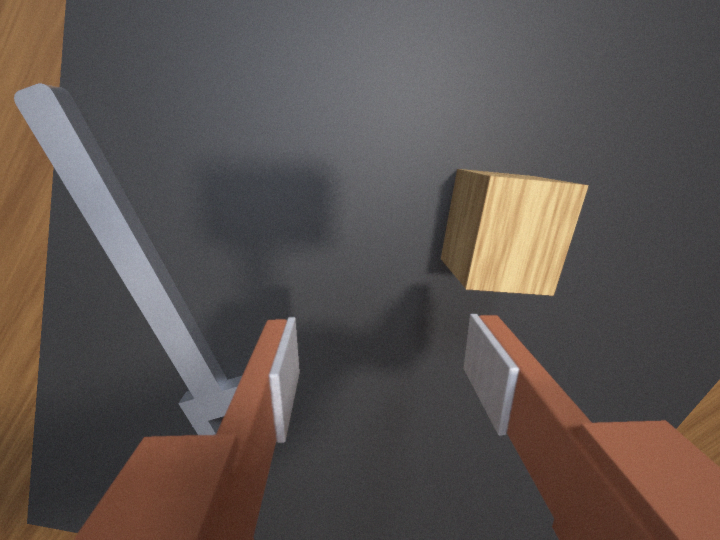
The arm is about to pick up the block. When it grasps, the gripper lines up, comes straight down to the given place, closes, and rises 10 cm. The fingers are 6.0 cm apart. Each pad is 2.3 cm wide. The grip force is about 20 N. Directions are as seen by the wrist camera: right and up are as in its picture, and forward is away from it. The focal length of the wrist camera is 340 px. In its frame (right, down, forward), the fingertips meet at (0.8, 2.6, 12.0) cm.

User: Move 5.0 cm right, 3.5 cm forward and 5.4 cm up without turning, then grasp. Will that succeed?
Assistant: Yes

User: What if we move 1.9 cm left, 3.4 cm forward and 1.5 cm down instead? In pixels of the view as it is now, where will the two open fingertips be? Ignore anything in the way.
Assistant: (269, 362) and (400, 359)

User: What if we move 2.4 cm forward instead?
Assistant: (307, 333) and (448, 330)

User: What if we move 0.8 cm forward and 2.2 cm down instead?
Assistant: (301, 398) and (459, 394)

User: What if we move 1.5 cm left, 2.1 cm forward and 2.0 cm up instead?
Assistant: (270, 286) and (415, 283)

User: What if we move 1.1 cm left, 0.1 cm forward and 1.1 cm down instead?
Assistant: (265, 377) and (434, 373)

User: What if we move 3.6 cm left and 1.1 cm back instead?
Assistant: (179, 353) and (366, 348)
